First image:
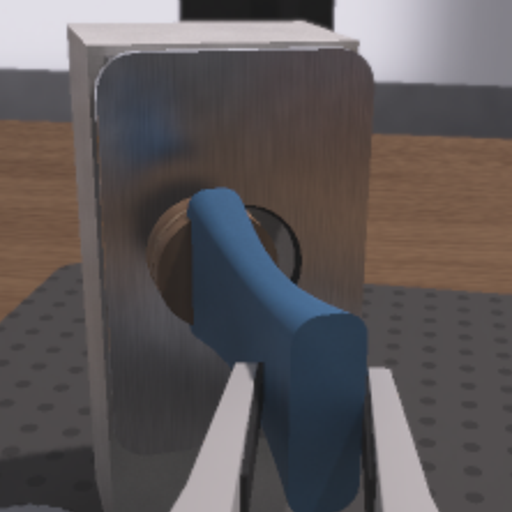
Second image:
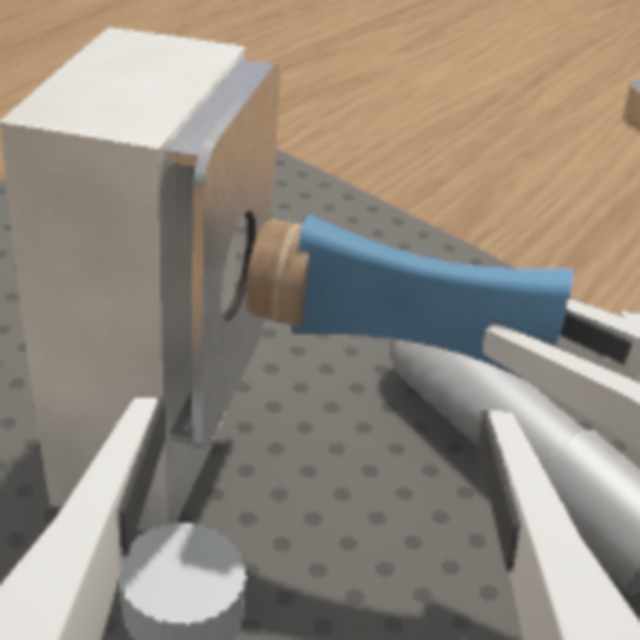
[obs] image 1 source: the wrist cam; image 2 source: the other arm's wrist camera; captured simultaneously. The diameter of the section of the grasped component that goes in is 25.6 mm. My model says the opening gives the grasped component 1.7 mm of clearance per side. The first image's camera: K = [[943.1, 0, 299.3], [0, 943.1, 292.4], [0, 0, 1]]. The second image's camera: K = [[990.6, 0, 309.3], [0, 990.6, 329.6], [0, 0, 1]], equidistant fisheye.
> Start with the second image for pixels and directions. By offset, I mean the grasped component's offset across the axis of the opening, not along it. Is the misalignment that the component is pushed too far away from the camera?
No
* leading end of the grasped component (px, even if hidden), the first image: (203, 250)
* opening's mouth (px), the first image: (239, 268)
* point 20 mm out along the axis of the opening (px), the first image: (263, 300)
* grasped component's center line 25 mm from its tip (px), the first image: (233, 291)
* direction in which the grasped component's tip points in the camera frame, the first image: [-0.32, -0.36, 0.88]
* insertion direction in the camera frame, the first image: [-0.32, -0.36, 0.87]
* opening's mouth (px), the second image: (239, 266)
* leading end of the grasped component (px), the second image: (259, 267)
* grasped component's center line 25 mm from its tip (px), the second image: (354, 287)
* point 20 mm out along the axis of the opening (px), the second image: (310, 280)
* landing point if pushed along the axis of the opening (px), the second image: (228, 261)
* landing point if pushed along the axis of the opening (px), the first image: (194, 238)
